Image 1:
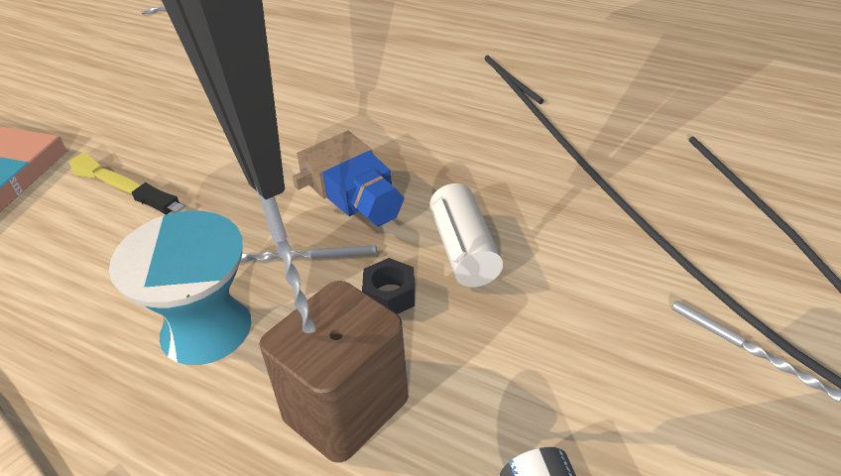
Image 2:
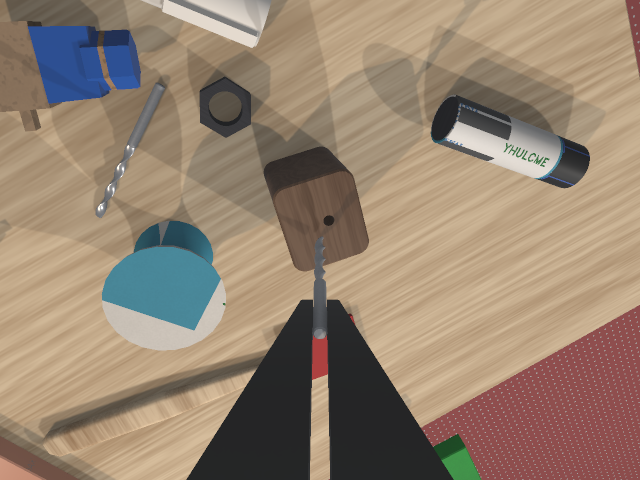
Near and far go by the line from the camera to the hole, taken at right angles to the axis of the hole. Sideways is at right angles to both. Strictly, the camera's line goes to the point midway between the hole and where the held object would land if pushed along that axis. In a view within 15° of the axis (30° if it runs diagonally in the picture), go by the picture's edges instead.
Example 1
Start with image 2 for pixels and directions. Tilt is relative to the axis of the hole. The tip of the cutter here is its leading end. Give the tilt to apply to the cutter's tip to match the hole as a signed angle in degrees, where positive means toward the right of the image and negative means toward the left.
-10°
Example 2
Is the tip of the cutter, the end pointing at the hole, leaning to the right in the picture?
Yes
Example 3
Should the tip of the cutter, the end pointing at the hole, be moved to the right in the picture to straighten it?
No
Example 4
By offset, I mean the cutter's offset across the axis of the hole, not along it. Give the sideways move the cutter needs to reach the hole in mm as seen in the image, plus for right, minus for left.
+6.4 mm
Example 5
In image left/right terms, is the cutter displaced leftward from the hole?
Yes
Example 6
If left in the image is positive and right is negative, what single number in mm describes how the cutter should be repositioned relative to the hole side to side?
-6.4 mm
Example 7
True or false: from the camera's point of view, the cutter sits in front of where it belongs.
False
